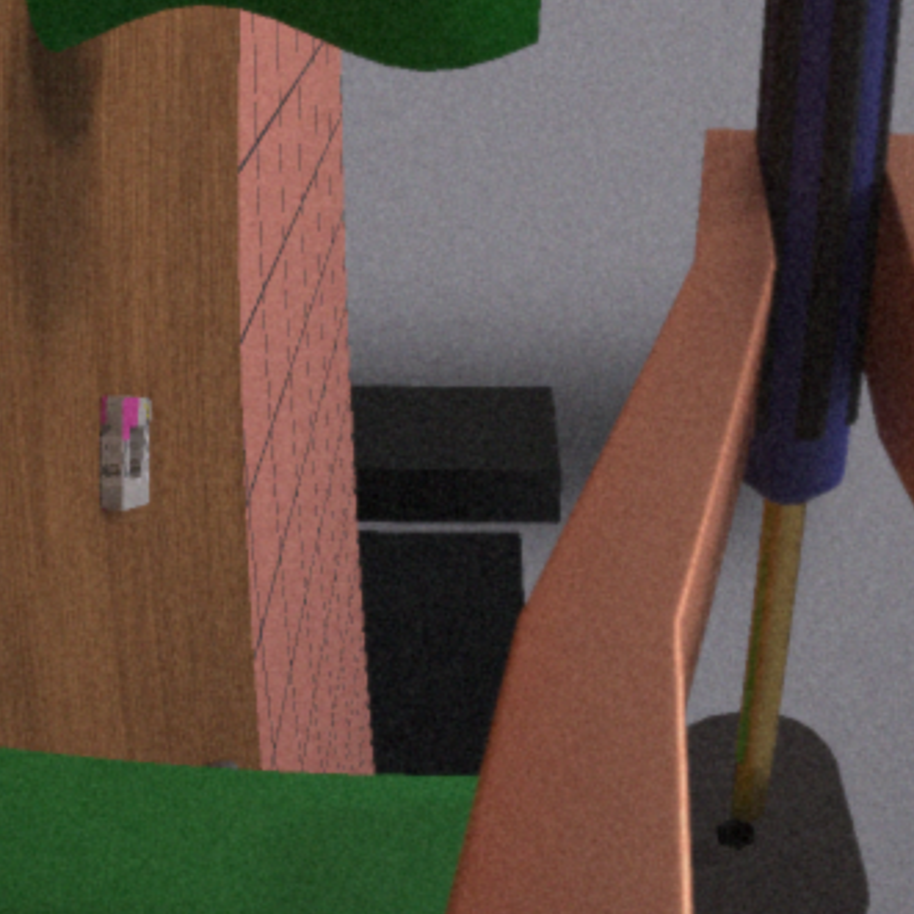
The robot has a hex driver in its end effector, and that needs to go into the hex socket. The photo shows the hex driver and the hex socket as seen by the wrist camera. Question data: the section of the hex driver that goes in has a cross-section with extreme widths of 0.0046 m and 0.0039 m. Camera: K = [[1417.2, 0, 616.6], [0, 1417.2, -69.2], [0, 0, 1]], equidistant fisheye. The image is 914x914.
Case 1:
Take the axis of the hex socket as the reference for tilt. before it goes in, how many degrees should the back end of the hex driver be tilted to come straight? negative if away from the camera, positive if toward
+8°

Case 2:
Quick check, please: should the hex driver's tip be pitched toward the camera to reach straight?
No

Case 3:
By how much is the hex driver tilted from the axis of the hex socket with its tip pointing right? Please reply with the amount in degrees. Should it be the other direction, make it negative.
1

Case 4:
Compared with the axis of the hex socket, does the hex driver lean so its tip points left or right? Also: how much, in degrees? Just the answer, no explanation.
right, 1°

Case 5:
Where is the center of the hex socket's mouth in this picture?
(735, 833)

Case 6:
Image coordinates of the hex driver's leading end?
(746, 811)

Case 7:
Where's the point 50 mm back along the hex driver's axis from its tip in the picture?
(788, 480)

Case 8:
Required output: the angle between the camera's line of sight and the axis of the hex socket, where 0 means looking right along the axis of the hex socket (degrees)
35°

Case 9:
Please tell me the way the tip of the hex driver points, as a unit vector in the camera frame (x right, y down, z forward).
[-0.04, 0.98, 0.18]

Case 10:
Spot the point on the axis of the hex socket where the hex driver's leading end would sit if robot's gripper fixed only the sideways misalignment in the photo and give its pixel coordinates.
(739, 812)

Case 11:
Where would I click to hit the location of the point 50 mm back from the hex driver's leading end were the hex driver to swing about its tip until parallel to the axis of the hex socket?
(793, 524)

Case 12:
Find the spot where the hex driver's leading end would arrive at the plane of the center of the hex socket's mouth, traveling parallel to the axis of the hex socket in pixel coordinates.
(742, 832)
